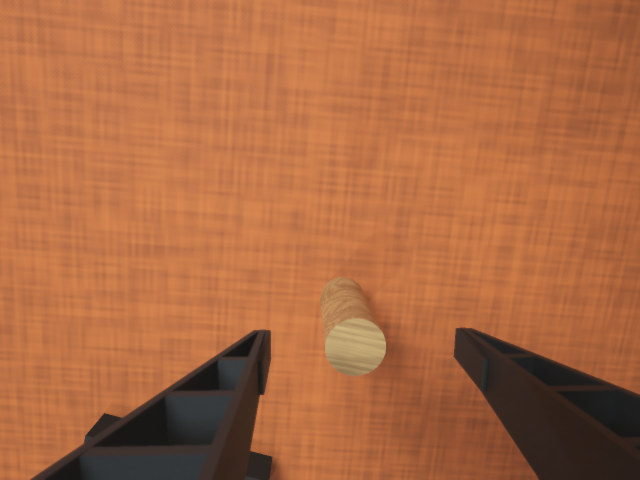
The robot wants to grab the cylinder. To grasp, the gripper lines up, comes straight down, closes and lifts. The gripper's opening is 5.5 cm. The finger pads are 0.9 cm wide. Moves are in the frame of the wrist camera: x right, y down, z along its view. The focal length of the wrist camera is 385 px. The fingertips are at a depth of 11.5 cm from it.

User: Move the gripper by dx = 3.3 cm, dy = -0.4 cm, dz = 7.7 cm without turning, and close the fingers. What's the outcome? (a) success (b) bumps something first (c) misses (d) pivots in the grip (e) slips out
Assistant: b

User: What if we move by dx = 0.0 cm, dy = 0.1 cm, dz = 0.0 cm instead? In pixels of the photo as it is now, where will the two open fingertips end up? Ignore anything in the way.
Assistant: (271, 348) and (454, 346)

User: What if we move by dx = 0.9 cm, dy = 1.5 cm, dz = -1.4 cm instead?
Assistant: (299, 415) and (506, 412)

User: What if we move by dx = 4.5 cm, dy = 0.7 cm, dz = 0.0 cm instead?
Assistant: (421, 366) and (602, 364)

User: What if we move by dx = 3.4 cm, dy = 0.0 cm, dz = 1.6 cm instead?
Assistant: (377, 331) and (536, 329)

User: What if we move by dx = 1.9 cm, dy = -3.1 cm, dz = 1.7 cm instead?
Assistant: (334, 240) and (493, 240)

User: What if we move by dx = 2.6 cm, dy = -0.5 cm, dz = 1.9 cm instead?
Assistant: (354, 313) and (511, 312)
